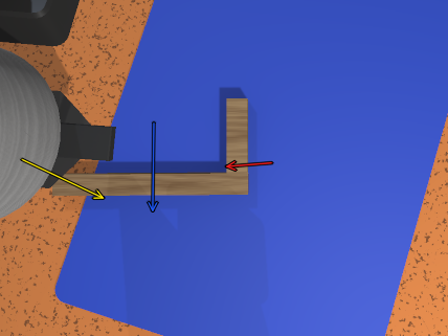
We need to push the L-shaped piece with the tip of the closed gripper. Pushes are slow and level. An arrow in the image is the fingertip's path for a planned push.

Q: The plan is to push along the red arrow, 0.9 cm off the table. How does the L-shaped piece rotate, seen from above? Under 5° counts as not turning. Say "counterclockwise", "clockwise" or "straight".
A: straight
